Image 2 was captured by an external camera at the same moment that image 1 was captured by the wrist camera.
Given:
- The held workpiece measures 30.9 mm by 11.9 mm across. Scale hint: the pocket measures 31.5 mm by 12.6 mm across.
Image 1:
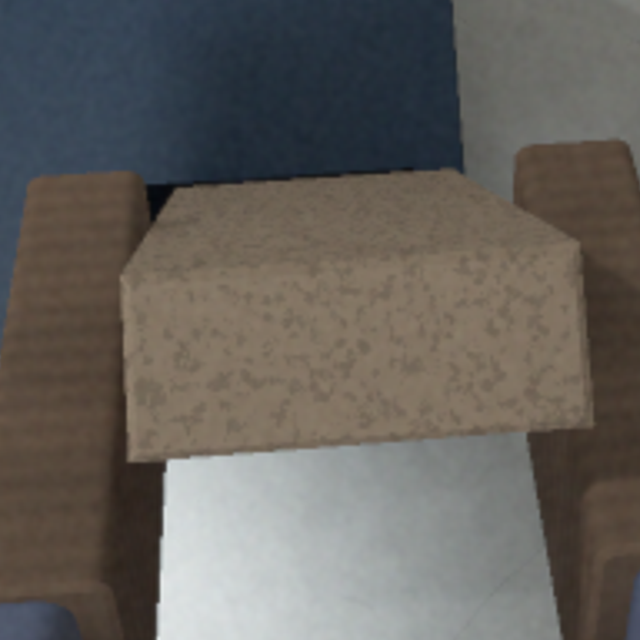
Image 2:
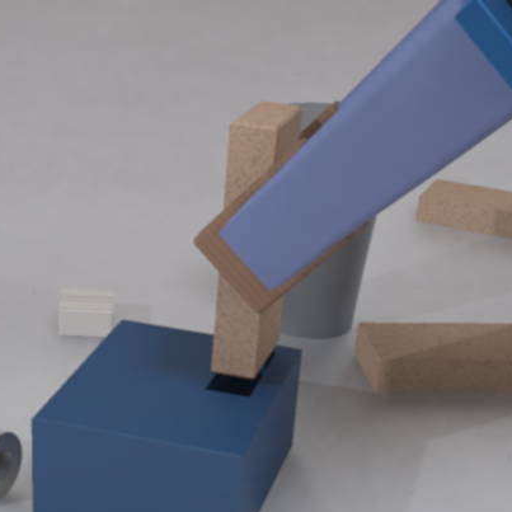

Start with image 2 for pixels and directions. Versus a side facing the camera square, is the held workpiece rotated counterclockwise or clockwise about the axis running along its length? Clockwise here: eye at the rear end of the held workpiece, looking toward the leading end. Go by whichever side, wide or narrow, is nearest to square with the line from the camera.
clockwise

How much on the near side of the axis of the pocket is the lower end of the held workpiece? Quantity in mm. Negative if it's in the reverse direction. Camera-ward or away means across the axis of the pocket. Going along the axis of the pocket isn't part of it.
-4.5

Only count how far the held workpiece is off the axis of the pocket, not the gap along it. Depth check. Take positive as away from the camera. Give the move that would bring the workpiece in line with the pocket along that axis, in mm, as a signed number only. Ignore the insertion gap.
-4.5

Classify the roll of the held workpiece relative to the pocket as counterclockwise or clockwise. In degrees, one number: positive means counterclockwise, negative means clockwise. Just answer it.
0

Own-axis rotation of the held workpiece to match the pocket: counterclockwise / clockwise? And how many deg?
0°

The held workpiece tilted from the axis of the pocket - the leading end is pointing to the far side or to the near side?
near side
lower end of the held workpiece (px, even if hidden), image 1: (318, 232)
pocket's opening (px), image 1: (278, 233)
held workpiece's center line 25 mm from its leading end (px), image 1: (328, 263)
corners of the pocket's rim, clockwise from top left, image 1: (136, 185), (413, 167), (420, 281), (141, 299)
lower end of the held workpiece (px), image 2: (246, 356)
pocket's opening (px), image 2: (241, 370)
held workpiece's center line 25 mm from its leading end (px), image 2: (253, 271)
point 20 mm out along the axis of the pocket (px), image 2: (246, 303)
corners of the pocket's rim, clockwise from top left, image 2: (234, 345), (276, 352), (249, 397), (204, 389)
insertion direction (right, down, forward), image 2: [-0.06, 0.86, 0.50]
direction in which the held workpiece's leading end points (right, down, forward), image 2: [-0.07, 0.88, 0.47]
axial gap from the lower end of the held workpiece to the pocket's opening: 2.3 mm
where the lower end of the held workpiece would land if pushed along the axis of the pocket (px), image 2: (245, 364)
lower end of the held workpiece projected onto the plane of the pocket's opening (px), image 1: (318, 230)
